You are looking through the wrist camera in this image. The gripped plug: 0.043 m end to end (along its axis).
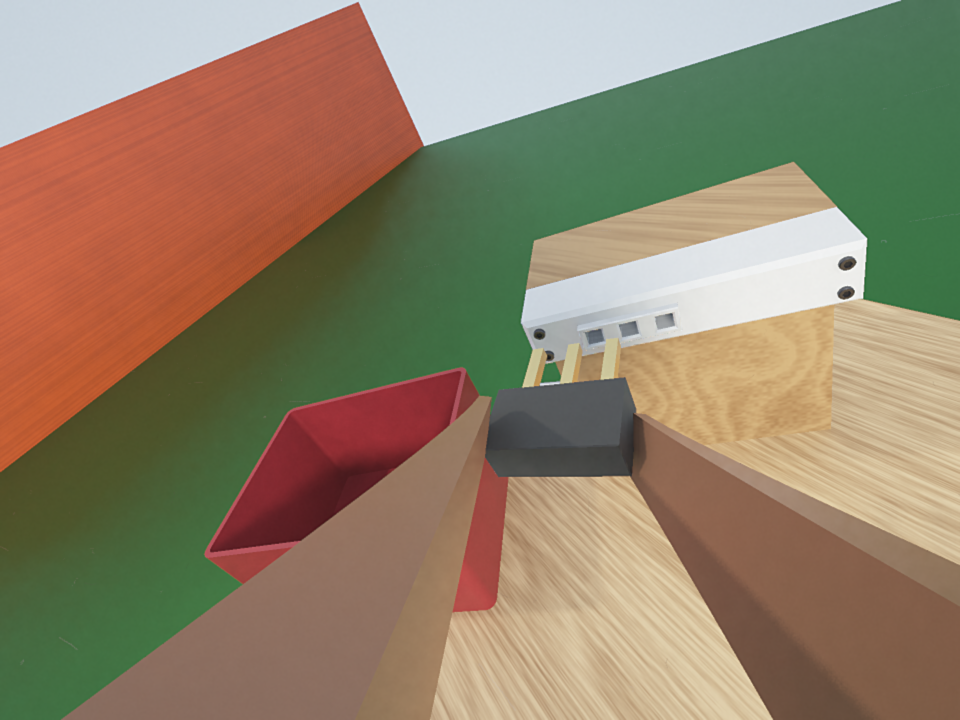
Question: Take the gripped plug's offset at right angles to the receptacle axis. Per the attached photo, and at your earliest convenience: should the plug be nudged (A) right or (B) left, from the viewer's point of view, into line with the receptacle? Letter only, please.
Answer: A

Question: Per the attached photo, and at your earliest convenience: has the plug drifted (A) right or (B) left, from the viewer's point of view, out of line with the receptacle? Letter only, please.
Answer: B

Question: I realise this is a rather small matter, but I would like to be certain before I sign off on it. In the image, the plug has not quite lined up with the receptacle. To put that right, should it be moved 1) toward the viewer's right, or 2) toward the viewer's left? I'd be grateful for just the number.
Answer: 1

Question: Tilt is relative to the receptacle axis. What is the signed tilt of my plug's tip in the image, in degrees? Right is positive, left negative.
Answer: 7°

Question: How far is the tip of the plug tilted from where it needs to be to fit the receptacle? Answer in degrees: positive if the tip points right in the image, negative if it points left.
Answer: +7°

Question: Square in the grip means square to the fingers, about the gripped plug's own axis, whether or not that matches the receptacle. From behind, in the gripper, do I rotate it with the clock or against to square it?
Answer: with

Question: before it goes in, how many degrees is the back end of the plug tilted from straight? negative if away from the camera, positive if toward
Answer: -4°

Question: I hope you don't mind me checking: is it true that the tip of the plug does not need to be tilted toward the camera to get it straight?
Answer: Yes

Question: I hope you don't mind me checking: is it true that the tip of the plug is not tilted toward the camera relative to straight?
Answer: No

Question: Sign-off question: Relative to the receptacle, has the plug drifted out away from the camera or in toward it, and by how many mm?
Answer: In toward the camera, 9.2 mm

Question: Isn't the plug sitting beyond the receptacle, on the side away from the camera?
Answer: No
